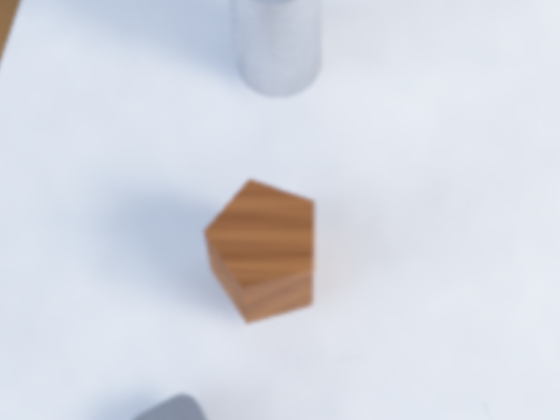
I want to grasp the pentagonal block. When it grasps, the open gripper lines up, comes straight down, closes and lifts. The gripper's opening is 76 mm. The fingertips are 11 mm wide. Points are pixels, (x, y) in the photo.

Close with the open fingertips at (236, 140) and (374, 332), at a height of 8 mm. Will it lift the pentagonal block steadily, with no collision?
No.
